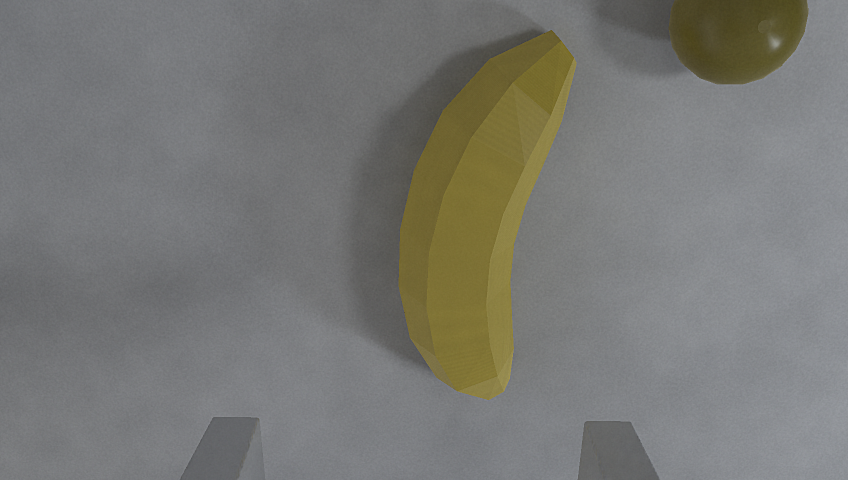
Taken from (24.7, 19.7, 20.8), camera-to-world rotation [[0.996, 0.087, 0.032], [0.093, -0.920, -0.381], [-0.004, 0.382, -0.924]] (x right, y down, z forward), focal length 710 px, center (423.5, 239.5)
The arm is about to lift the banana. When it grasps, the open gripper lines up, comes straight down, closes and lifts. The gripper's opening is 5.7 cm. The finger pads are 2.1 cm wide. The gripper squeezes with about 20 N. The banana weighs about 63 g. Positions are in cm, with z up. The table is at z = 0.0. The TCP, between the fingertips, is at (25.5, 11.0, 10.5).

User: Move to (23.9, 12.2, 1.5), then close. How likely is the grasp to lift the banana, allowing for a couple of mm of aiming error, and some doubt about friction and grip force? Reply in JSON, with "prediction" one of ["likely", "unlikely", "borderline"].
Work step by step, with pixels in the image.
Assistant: Open fingertips: (276, 222) and (472, 224)
Their height above the table: 1.5 cm
Way in: a finger hits the banana at (474, 257).
Answer: {"prediction": "unlikely"}

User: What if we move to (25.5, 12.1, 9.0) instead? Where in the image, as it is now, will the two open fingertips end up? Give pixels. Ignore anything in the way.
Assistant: (279, 374) and (573, 377)
